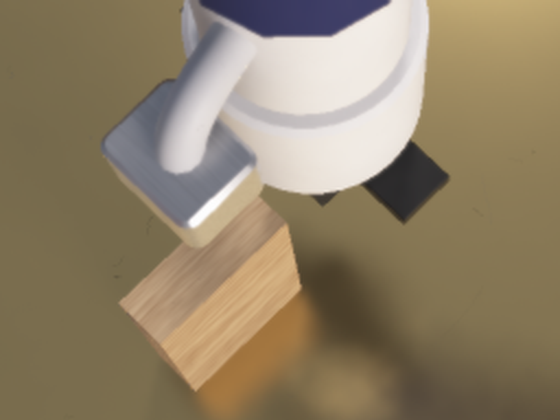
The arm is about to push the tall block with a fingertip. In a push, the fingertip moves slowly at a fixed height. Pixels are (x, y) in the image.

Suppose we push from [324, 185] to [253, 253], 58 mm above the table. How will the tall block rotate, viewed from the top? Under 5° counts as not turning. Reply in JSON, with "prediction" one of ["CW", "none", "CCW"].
{"prediction": "none"}
